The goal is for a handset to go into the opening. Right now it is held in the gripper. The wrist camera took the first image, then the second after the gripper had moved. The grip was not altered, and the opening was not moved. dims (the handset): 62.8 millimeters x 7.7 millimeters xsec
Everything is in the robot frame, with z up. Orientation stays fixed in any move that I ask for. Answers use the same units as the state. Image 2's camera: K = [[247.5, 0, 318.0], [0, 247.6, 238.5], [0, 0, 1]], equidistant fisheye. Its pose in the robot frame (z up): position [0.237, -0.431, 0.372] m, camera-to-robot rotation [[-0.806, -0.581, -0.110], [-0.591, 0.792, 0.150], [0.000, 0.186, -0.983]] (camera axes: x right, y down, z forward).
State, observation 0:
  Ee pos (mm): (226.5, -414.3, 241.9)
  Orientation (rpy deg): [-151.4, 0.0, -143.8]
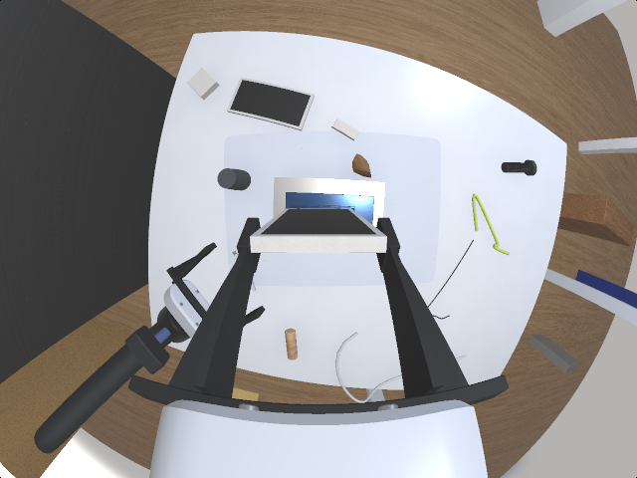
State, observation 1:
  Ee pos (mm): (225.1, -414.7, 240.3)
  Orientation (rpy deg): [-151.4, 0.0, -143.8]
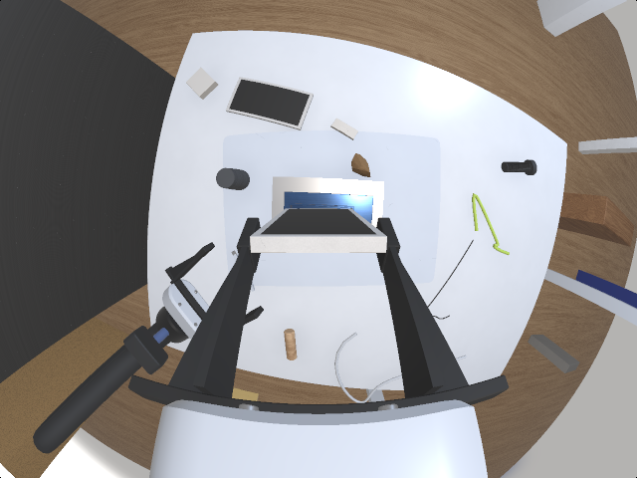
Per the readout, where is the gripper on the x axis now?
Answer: 225.1

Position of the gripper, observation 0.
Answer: (226.5, -414.3, 241.9)

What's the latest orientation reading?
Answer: [-151.4, 0.0, -143.8]

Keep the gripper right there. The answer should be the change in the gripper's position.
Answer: (0.0, 0.0, 0.0)
